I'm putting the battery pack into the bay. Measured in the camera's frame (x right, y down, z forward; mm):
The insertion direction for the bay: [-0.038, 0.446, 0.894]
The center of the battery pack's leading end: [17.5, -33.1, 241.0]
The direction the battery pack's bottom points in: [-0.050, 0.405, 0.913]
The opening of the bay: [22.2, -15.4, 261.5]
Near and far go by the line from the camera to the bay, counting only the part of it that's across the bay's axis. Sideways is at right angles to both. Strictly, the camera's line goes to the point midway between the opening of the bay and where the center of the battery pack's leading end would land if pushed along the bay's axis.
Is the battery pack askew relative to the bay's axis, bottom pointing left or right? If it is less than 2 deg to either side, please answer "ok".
ok

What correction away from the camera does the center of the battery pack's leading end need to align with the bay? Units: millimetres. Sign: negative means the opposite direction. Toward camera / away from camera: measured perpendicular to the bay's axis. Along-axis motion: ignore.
-5.4

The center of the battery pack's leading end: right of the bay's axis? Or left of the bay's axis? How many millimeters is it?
Left, 7.0 mm

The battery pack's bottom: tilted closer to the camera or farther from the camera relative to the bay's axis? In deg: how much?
Farther, 2 deg
